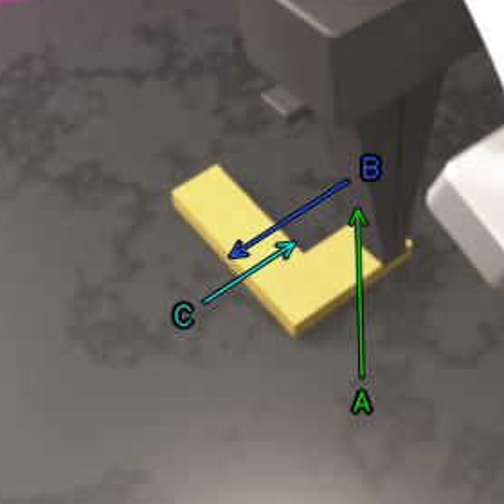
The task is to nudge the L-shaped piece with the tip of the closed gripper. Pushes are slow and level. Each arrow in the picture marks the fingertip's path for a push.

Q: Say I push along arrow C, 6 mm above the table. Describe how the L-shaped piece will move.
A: It slides along with almost no turn.
